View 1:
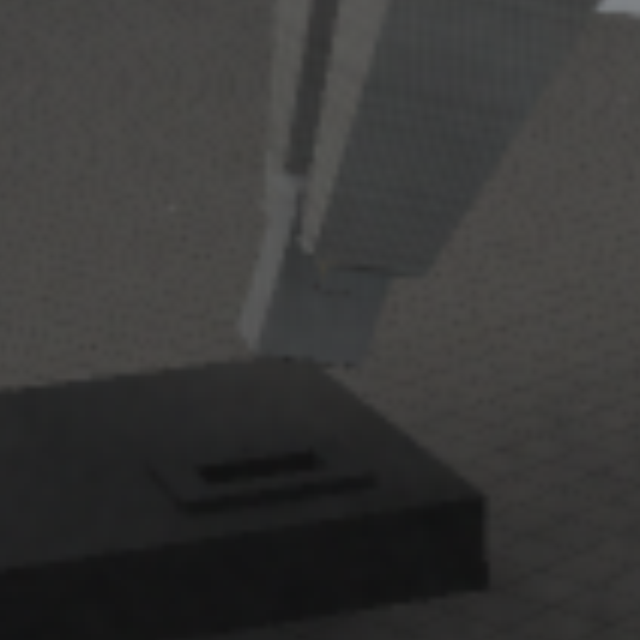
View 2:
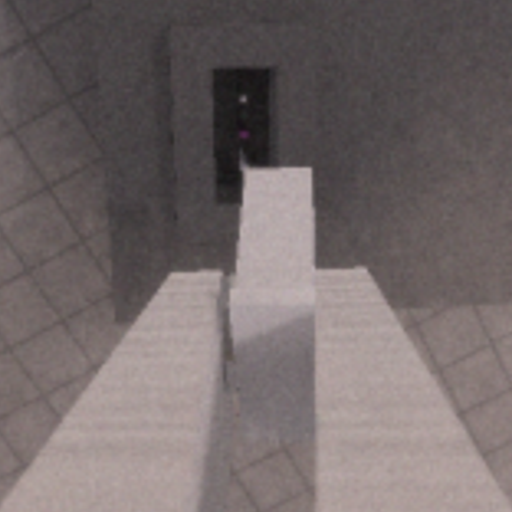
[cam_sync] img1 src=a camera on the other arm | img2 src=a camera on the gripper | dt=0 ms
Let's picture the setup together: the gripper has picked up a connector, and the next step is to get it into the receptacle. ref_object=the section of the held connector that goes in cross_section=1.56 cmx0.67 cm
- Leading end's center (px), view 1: (299, 352)
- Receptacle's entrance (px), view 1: (261, 467)
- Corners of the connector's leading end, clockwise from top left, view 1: (236, 334), (343, 350), (362, 370), (253, 354)
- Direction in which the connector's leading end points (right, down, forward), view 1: [-0.27, 0.92, 0.28]
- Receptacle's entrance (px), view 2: (245, 137)
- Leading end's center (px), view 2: (281, 228)
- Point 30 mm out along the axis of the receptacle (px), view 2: (273, 219)
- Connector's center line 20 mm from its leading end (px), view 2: (277, 359)
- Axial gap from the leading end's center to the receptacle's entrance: 13.9 mm
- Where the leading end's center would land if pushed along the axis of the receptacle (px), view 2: (267, 190)
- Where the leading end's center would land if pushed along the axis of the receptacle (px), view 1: (303, 454)
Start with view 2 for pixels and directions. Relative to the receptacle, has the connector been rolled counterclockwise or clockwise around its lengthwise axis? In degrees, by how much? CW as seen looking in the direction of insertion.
Counterclockwise, 3 degrees
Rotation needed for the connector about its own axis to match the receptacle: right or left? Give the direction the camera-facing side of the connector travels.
Right
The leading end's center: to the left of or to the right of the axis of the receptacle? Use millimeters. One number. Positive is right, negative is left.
+0.4
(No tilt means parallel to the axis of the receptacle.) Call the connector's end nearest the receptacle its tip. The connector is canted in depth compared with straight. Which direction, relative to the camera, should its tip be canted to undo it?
Away from the camera
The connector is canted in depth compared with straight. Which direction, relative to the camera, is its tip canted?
Toward the camera
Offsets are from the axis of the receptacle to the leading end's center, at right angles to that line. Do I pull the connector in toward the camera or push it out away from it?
Pull it in toward the camera, 7.1 mm.
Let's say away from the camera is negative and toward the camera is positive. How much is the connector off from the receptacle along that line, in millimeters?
-7.1 mm
